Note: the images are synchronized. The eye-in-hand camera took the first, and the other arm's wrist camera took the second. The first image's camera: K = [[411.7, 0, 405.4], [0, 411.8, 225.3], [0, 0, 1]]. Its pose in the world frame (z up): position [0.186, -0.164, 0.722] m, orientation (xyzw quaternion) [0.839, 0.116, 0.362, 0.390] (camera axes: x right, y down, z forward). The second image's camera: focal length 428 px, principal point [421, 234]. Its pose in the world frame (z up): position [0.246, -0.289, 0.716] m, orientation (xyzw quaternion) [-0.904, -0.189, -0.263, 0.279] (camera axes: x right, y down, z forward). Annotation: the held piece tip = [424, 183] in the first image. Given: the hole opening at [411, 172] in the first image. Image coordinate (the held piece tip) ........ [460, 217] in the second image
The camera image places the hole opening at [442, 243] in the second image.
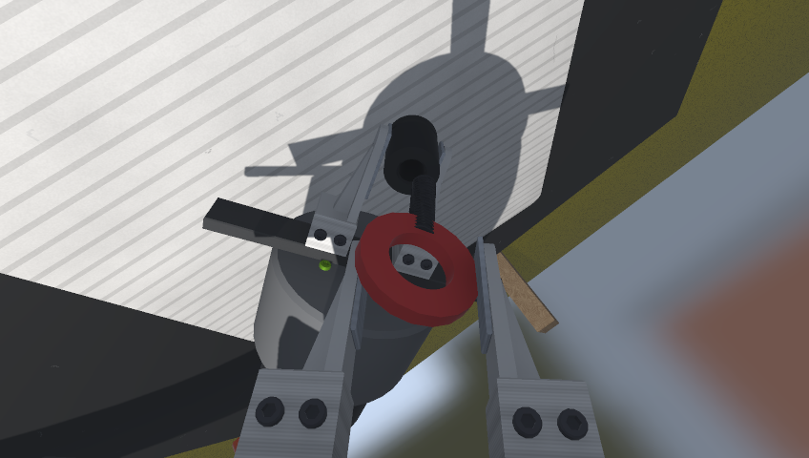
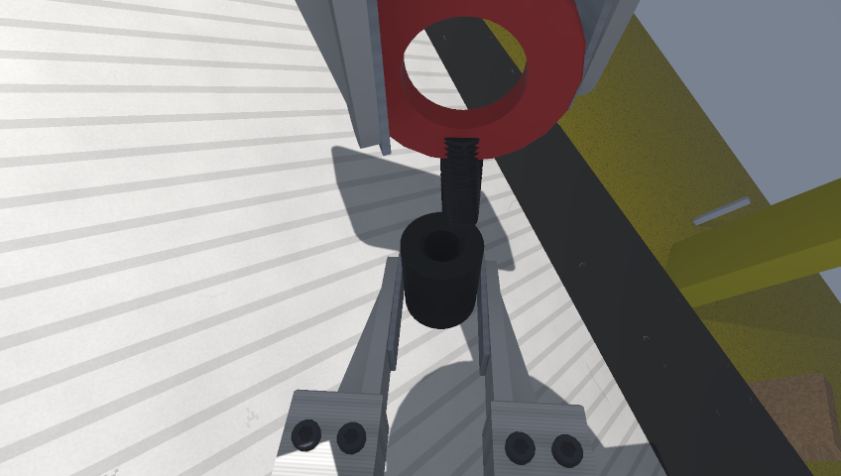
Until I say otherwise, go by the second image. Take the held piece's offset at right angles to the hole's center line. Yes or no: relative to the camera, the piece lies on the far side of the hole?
Yes
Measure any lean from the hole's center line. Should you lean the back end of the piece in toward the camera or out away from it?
away
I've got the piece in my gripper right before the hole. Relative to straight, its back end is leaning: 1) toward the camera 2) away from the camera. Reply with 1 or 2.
1
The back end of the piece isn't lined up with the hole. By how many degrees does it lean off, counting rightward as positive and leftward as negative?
-2°
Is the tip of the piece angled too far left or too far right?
Too far right
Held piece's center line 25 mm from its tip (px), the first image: [420, 236]
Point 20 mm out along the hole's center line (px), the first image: [411, 207]
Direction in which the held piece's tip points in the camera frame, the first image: [0.07, -0.66, 0.74]
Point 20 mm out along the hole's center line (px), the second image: [443, 181]
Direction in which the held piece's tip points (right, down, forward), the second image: [0.06, 0.58, 0.81]
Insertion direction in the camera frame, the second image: [0.02, 0.62, 0.79]
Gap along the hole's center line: 7 mm
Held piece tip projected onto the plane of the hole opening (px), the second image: [458, 238]
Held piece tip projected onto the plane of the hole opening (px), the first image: [423, 171]
